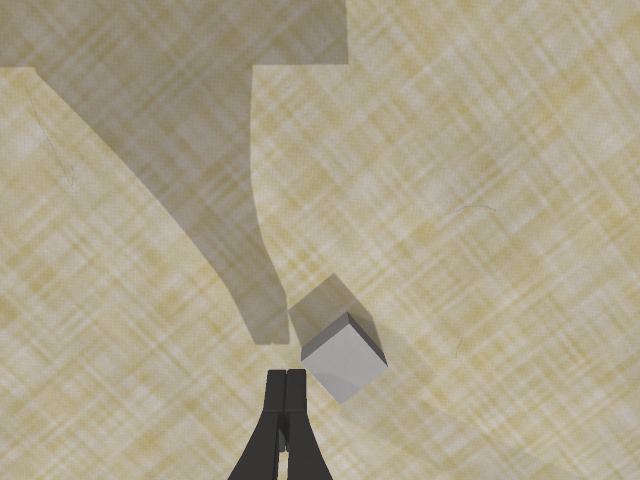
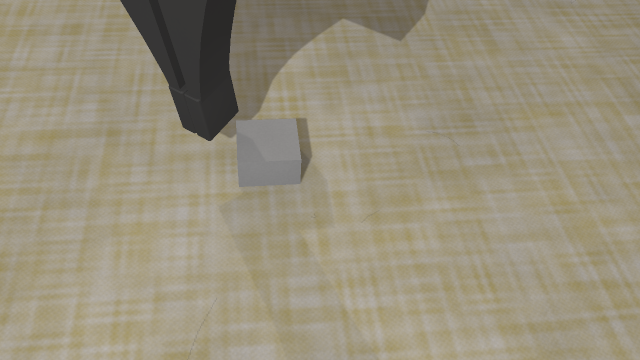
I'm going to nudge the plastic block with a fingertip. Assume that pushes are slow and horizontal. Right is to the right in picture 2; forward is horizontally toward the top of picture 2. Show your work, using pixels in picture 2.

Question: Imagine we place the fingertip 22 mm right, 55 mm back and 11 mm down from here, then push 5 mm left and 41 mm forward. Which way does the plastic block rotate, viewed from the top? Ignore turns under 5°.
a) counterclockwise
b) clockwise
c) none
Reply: Center of mass: [267, 152]
Path: [259, 256] to [254, 169]
Looking along the push, its line passes 5 mm left of the center of mass.
Pushing on the left turns it clockwise.
Answer: b
